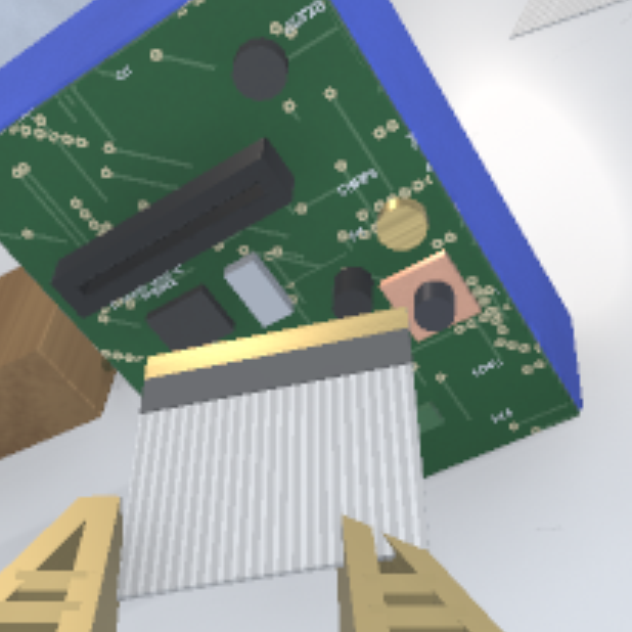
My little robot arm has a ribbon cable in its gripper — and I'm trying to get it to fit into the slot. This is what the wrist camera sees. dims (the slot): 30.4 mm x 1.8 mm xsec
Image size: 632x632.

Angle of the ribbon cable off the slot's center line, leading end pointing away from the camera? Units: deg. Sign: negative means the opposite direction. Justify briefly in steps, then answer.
If it were straight, the ribbon cable would be seen about 38° from end-on
It's seen about 35° from end-on
Its rear end leans 38 - 35 = 3° closer to the camera, so its leading end points farther from the camera
So: 3

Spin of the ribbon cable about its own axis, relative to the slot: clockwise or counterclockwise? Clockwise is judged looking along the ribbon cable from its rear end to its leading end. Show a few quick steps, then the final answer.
Across its leading end, its midline runs from (151, 360) to (404, 310)
Matched to the slot, that would run from (171, 392) to (389, 273)
So it's rolled about 20° clockwise
So: clockwise

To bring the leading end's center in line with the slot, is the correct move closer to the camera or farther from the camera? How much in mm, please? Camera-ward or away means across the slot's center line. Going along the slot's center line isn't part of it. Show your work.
Leading end at (275, 335), slot at (166, 243)
Gap along the axis ≈ 30.3 mm
Pushed straight in, it lands at (292, 186)
Its miss has a component of 80.0 px closer to the camera
Scale that way ≈ 6.78 px/mm
Offset = 80.0 / 6.78 = 11.8 mm
So: 11.8 mm farther

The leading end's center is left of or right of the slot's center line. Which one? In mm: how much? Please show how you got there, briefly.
Leading end at (275, 335), slot at (166, 243)
Gap along the axis ≈ 30.3 mm
Pushed straight in, it lands at (292, 186)
Its miss has a component of 114.4 px right
Scale that way ≈ 7.7 px/mm
Offset = 114.4 / 7.7 = 14.9 mm
So: 14.9 mm right

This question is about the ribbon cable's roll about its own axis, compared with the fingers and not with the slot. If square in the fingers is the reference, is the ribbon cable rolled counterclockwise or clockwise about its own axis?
counterclockwise

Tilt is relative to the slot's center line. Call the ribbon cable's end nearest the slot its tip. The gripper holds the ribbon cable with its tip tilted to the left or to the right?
The tip is tilted to the left.

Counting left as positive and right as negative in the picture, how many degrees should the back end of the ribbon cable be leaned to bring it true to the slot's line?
3°
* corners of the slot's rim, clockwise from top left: (76, 288), (256, 183), (264, 194), (84, 297)
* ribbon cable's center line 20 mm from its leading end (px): (271, 453)
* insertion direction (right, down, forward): [0.09, -0.77, 0.63]
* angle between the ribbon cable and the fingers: 7°
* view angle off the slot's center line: 35°
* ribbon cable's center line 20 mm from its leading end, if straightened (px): (260, 459)
